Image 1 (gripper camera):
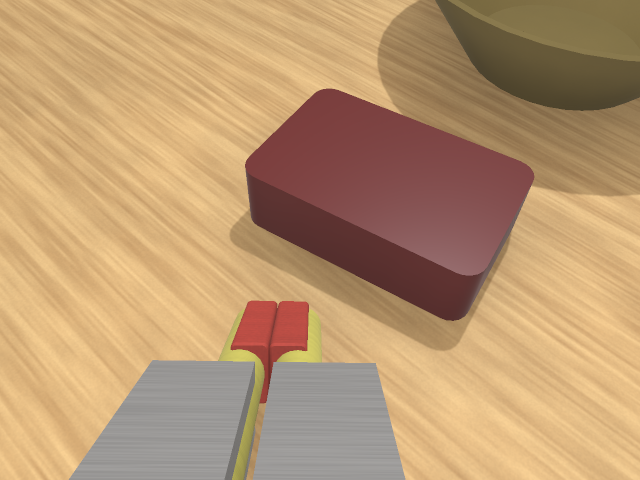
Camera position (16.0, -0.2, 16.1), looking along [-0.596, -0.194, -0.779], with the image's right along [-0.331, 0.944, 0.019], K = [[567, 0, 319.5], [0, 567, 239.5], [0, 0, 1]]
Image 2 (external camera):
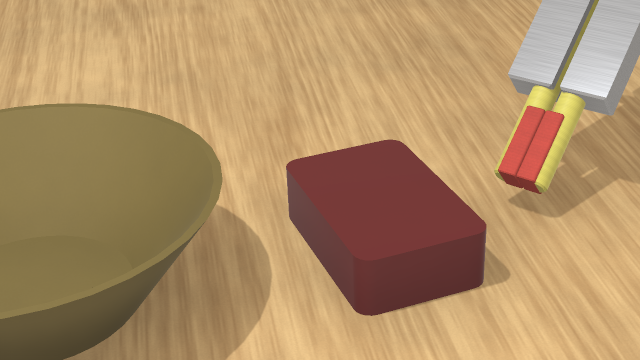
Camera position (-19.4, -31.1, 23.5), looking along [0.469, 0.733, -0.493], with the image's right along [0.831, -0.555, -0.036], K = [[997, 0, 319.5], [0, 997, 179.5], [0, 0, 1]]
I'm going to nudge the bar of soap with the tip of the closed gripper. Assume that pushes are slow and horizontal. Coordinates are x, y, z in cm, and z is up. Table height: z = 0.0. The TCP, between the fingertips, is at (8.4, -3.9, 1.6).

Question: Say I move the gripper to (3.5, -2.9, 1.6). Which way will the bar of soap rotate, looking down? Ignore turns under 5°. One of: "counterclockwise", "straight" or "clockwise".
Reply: straight
